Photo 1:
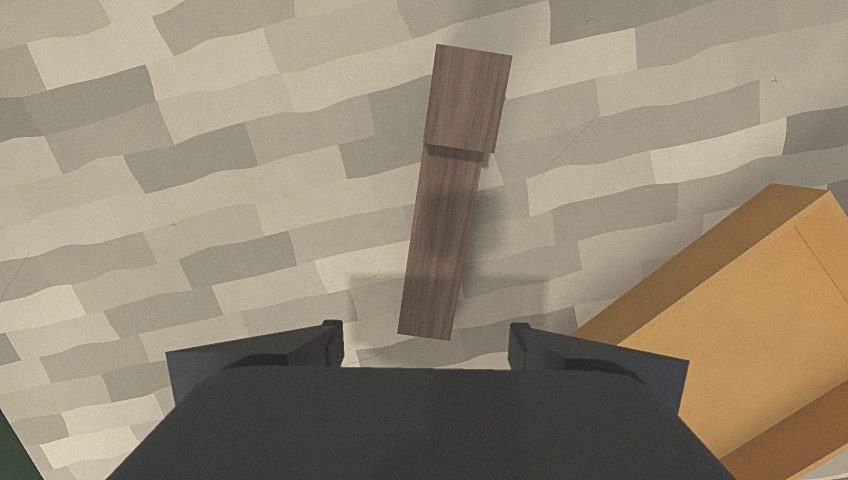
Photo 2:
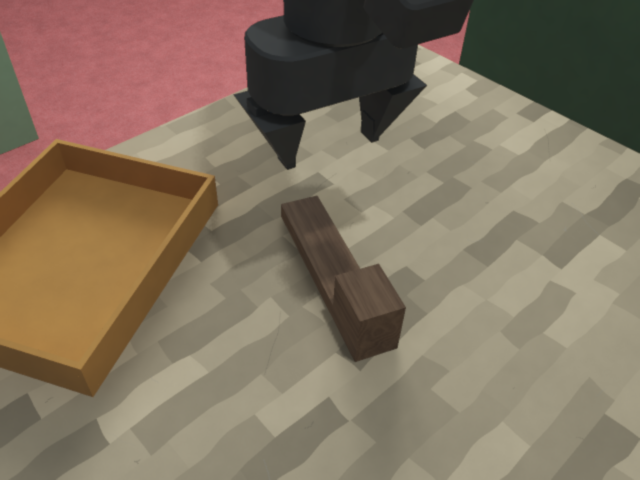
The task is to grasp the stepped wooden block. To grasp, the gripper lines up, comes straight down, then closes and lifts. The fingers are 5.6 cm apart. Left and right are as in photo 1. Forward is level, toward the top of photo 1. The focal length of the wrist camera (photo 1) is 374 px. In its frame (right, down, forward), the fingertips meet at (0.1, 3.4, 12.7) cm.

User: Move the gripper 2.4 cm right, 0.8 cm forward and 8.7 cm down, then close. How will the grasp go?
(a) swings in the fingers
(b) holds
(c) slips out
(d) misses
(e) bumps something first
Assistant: e

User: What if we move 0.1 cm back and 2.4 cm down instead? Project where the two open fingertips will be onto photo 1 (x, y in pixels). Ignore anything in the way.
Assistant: (357, 309) and (495, 311)
